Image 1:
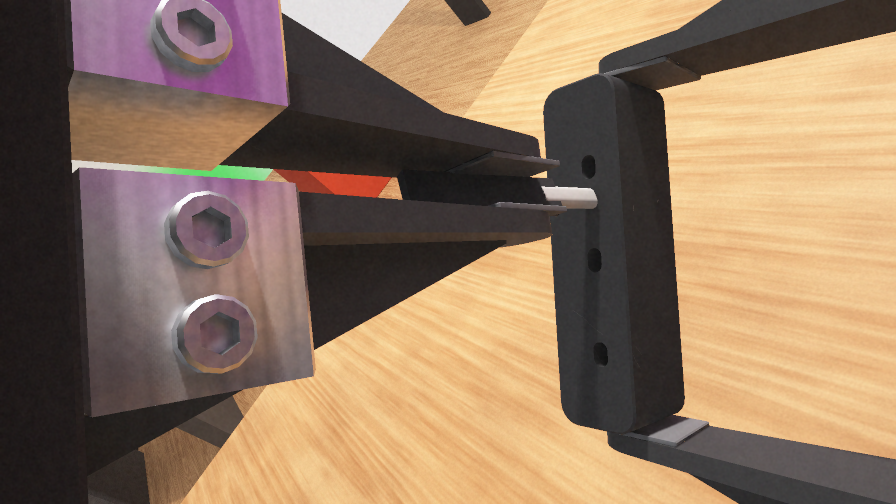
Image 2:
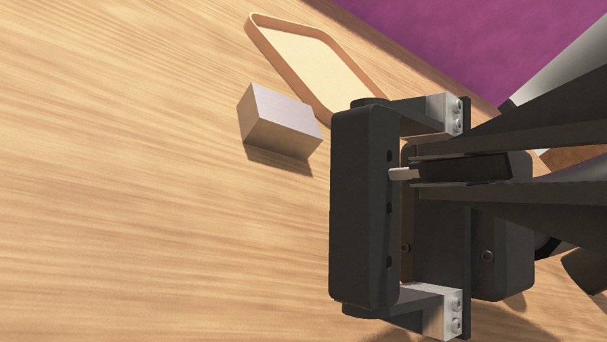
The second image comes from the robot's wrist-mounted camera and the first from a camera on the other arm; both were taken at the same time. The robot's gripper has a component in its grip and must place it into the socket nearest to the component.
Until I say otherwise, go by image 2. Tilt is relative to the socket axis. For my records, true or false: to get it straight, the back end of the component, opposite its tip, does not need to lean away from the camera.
False
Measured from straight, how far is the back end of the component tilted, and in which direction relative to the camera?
7.9°, toward the camera
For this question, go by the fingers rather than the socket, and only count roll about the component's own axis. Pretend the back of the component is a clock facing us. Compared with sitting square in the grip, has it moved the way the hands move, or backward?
It has moved backward, 16.9°.
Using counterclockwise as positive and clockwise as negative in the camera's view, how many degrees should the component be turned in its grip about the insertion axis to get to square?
-16.9°
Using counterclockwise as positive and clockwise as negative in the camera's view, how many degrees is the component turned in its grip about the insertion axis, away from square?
+16.9°
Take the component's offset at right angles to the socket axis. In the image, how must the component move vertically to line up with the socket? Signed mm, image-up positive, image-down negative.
+5.5 mm
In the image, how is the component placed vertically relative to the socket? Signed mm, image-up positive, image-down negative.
-5.5 mm
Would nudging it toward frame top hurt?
No
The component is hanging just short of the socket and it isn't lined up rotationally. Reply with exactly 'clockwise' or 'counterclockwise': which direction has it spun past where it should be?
counterclockwise
